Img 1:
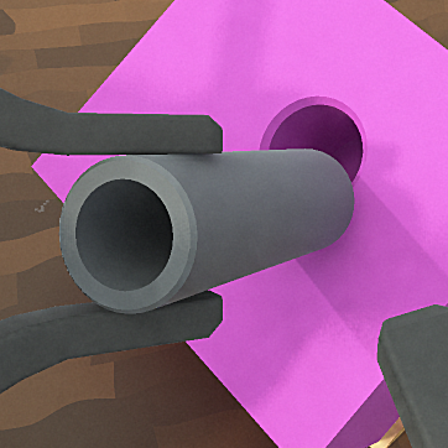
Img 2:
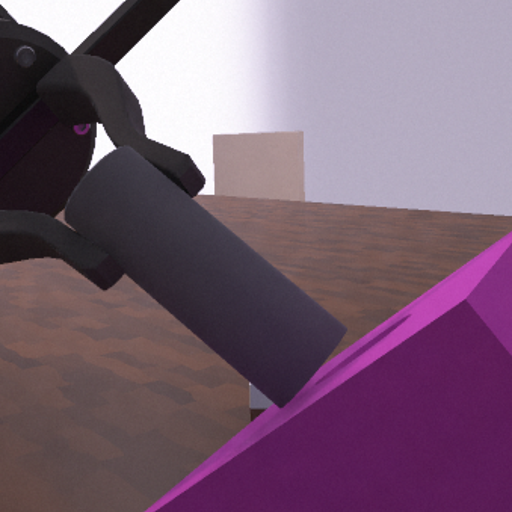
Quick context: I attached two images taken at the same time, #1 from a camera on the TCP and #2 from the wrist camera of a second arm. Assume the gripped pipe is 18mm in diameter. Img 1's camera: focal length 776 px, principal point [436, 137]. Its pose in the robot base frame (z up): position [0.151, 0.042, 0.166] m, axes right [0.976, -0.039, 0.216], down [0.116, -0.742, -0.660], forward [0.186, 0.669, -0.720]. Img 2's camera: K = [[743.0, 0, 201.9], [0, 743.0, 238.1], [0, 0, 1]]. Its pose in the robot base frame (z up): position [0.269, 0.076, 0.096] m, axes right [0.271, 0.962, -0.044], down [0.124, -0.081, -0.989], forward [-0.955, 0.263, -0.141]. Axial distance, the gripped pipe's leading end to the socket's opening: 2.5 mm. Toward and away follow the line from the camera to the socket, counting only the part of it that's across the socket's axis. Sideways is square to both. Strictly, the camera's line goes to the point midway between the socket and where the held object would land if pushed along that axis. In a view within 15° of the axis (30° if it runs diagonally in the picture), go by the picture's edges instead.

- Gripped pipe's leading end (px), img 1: [306, 200]
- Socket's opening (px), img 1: [311, 152]
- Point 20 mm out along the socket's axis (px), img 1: [261, 124]
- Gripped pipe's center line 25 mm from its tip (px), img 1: [235, 213]
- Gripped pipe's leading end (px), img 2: [313, 367]
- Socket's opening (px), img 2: [362, 349]
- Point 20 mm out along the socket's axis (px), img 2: [293, 258]
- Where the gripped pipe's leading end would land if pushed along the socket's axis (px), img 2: [322, 380]
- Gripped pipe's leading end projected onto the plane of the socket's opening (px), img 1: [311, 202]
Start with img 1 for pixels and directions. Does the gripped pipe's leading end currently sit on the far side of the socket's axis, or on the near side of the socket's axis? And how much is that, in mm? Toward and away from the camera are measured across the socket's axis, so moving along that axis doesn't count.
4.3 mm to the near side
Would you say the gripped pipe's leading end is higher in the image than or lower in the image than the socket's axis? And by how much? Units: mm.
8.1 mm lower
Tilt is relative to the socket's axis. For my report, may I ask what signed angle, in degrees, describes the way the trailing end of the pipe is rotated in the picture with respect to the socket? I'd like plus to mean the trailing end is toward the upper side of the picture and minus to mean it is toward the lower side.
-12°
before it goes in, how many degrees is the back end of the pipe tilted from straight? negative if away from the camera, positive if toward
+6°
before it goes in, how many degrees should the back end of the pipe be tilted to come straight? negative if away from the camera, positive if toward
-6°
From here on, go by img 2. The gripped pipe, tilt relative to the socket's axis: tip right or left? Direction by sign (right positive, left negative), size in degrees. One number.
13
